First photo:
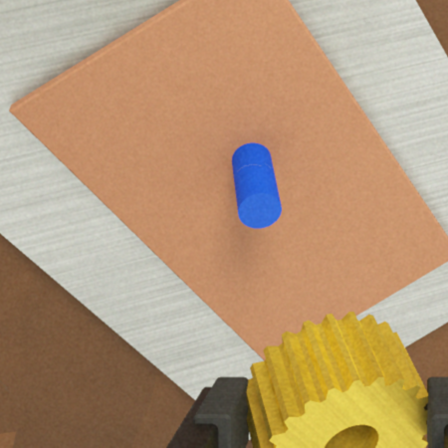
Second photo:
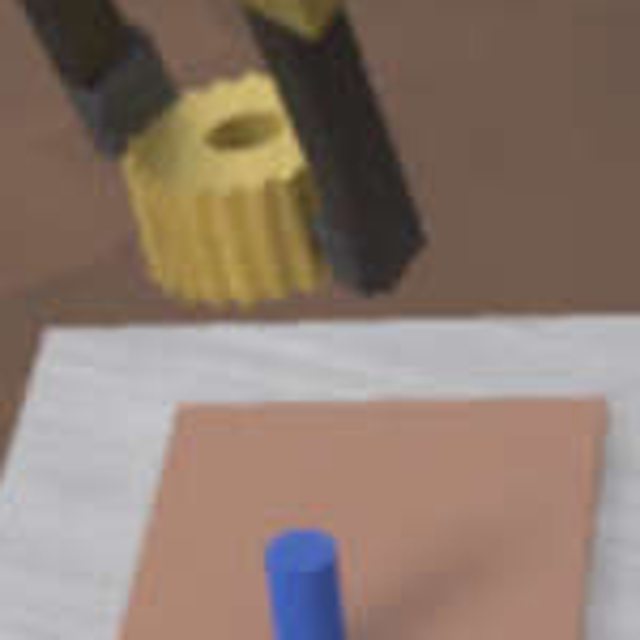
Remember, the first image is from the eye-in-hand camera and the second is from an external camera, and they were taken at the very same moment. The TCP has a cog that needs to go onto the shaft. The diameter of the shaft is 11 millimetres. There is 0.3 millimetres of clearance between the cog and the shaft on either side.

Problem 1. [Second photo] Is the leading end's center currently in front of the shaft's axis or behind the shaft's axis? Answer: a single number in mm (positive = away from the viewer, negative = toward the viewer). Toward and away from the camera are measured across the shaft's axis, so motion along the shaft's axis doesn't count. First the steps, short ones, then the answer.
The second photo: leading end at (269, 240), shaft at (299, 551)
The first photo: leading end at (325, 377), shaft at (260, 211)
Let g be the gap along the axis, d the offset away from the second photo's camera, and s the offset to the right in the second photo
s ≈ 1.3 mm
In the second photo it looks 44.9 mm out along the axis: 0.8 g + 0.61 d = 44.9
In the first photo it looks 7.7 mm across the axis (right is positive): 0.61 d - 0.8 s = 7.7
Solving: g = 45.2 mm, d = 14.3 mm
=> 14.3
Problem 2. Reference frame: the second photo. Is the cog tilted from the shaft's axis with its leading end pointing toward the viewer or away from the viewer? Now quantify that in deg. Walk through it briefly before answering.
Leading end at (269, 240)
10 mm back along its center line: (255, 179)
If it were straight, that would be at (261, 180)
The difference has a component of 2.9 px away from the viewer
At about 3.74 px/mm, that's 2.9 / 3.74 = 0.8 mm
Its tail end leans asin(0.8 / 10) = 5° that way, so its leading end points toward the viewer
=> toward, 5°
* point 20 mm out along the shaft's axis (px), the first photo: (268, 262)
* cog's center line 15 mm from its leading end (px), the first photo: (346, 435)
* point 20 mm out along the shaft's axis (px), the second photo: (285, 443)
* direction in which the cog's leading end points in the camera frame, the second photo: [0.23, 0.73, 0.64]
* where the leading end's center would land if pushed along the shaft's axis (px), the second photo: (301, 493)
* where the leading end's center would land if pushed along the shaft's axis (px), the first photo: (295, 242)
